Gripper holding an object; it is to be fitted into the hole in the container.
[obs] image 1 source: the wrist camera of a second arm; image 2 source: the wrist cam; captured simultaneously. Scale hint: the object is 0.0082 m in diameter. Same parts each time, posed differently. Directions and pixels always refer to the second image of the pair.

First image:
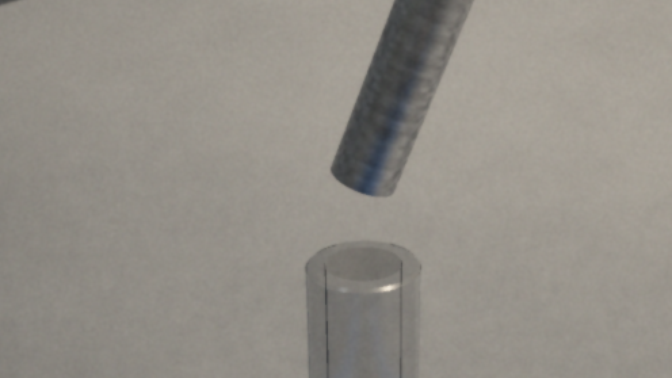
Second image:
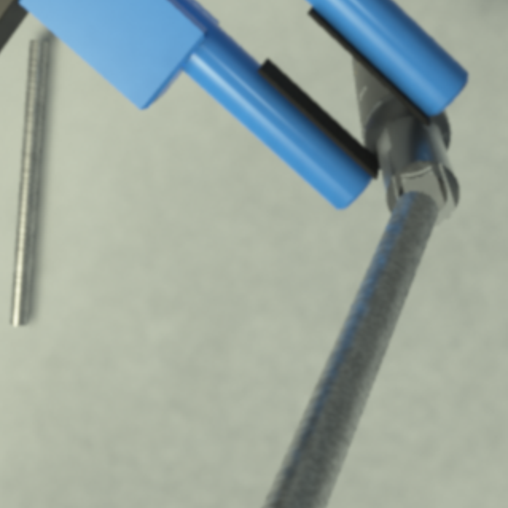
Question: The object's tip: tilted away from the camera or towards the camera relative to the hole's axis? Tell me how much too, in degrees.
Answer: 7° towards
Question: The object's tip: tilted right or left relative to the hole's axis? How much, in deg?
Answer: 20° right
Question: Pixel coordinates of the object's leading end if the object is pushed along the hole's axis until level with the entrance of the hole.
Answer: (411, 186)

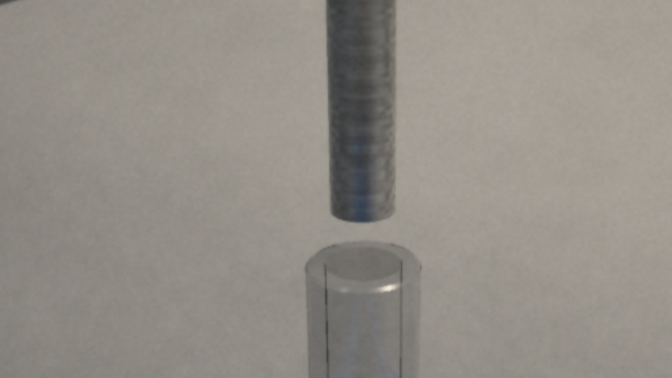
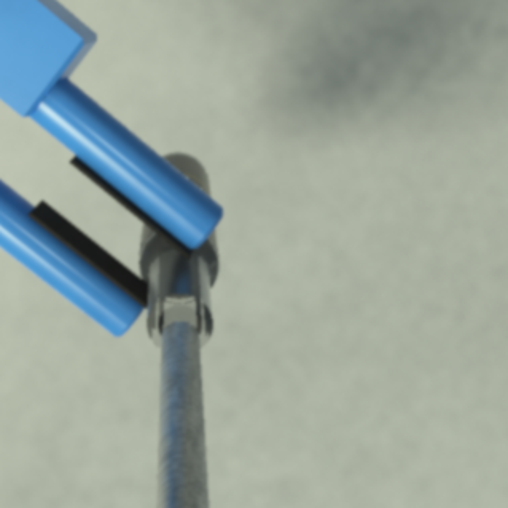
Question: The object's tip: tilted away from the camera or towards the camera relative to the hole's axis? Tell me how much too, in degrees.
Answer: 0°
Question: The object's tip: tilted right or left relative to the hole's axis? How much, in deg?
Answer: 0°
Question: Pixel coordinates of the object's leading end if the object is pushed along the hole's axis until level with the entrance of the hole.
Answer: (180, 325)

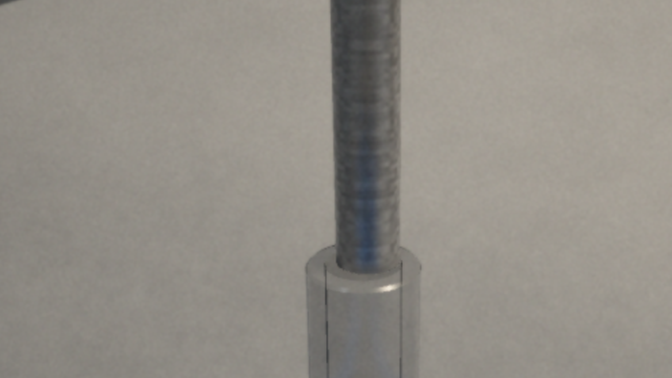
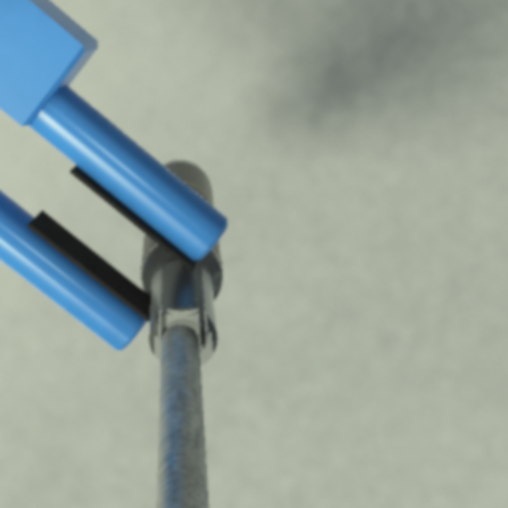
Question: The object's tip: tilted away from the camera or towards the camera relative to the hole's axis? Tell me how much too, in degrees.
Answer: 0°
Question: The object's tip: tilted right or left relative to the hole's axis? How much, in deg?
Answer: 0°
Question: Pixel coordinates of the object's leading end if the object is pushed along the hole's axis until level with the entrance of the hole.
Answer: (180, 340)
